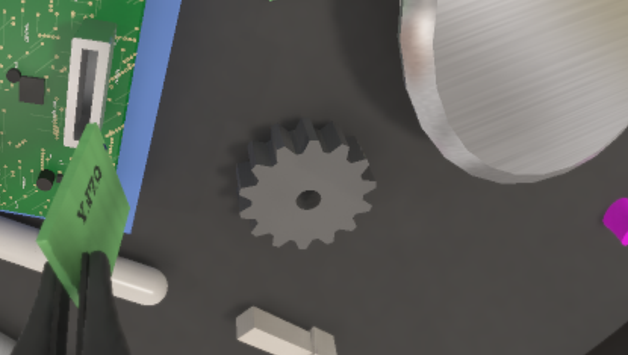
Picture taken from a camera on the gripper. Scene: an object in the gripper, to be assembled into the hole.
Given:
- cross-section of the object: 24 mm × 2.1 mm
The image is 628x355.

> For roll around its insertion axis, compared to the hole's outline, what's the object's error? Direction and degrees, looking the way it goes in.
Counterclockwise 25°

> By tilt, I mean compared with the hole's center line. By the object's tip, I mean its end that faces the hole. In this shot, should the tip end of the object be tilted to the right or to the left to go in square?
It should be tilted to the left.

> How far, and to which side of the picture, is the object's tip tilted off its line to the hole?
5° to the right

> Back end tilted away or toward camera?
away

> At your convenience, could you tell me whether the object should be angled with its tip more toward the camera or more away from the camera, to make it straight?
Away

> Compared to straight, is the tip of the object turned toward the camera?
Yes

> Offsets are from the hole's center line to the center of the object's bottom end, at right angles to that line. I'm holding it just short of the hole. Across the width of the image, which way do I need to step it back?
To the left.

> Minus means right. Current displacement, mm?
-9.8 mm

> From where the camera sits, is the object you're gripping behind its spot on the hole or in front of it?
Behind
